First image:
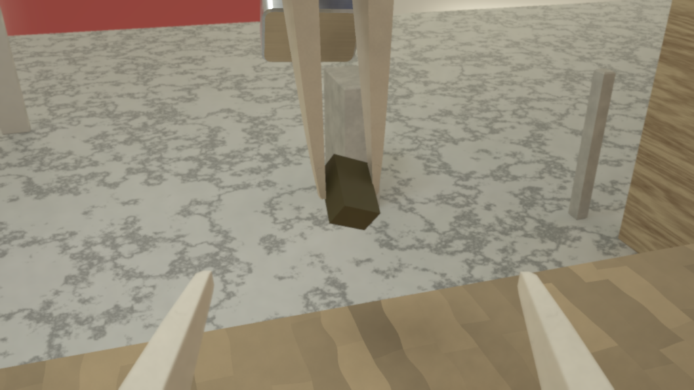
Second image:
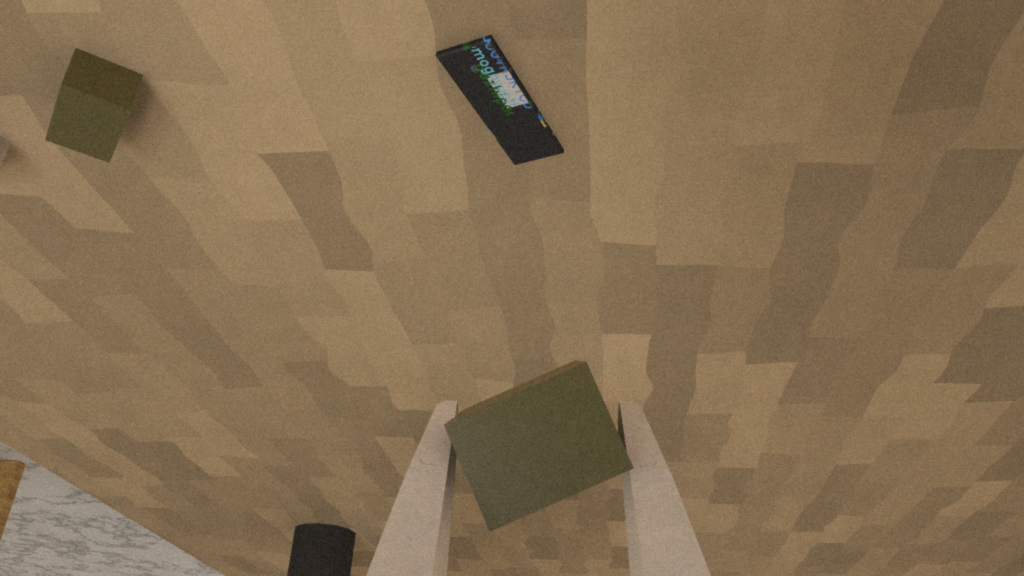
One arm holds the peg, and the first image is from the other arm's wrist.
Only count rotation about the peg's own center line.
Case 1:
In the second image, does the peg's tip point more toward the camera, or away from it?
Away

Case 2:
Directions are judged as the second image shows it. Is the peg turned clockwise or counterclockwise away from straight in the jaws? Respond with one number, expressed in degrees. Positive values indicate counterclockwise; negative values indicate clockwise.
24
